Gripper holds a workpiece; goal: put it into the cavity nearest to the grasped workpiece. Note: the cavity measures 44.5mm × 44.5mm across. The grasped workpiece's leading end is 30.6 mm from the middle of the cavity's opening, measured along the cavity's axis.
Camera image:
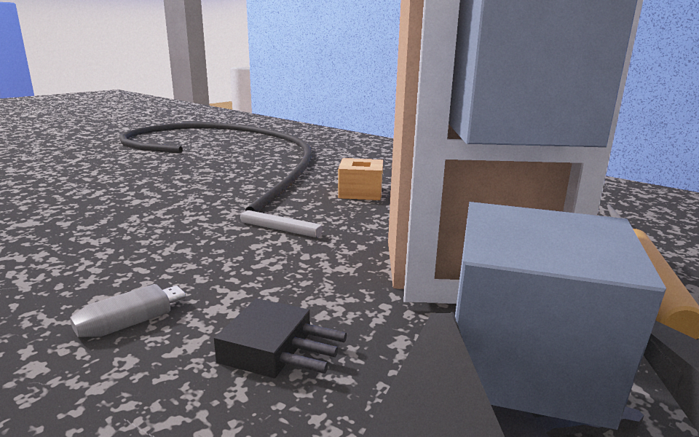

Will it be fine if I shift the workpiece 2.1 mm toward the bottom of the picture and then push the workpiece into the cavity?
No. That move goes the wrong way. Swing the workpiece's back end 13° right and 5° toward the top of the picture, pivoting on its leading end. Move the workpiece 2.1 mm toward the top of the picture. Then push it straight in.
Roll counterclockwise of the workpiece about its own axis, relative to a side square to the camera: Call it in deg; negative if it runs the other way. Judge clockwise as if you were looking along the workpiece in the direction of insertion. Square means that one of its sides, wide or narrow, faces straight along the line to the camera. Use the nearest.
-16
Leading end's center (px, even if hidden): (532, 272)
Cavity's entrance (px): (505, 225)
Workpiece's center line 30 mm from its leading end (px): (542, 339)
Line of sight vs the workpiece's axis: 31°
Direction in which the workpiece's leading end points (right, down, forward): [0.26, -0.42, 0.87]
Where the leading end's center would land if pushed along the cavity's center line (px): (504, 230)
